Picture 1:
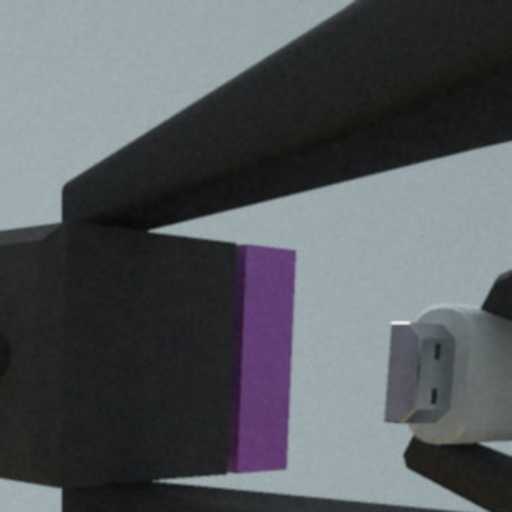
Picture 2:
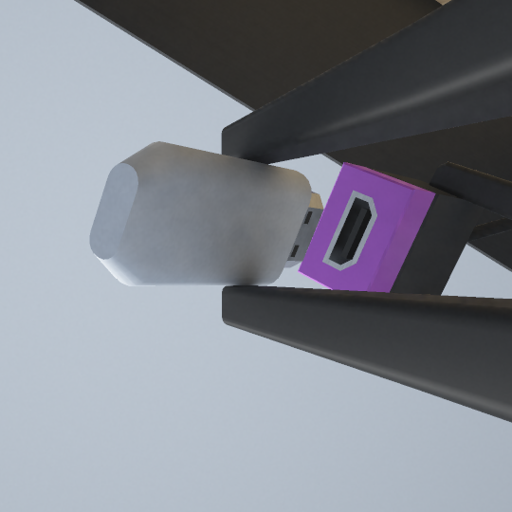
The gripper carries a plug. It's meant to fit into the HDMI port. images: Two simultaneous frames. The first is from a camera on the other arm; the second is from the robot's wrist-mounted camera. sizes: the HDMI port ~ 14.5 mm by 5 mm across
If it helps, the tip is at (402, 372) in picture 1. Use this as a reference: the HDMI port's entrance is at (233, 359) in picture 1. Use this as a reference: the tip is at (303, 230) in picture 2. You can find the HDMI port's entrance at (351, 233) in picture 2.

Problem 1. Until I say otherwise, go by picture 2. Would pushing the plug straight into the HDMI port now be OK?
No. Move the plug 1 mm toward the top of the picture and 6 mm to the far side. Then push it straight in.
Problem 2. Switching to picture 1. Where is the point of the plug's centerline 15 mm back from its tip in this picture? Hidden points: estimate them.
(459, 374)
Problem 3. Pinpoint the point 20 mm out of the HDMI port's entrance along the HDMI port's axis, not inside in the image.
(323, 361)
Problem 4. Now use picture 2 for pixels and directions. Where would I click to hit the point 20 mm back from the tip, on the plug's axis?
(238, 224)
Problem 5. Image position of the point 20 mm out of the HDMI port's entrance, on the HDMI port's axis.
(300, 227)
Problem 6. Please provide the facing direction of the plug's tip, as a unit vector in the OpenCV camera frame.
[0.72, 0.04, 0.69]
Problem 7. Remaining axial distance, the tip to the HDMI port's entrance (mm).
29 mm
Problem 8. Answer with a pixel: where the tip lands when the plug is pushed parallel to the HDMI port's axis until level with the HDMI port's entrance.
(379, 238)
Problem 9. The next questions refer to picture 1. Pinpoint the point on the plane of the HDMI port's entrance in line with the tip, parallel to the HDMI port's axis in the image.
(275, 371)
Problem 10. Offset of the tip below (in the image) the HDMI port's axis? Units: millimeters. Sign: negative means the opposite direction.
+1
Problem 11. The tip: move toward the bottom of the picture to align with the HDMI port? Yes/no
no
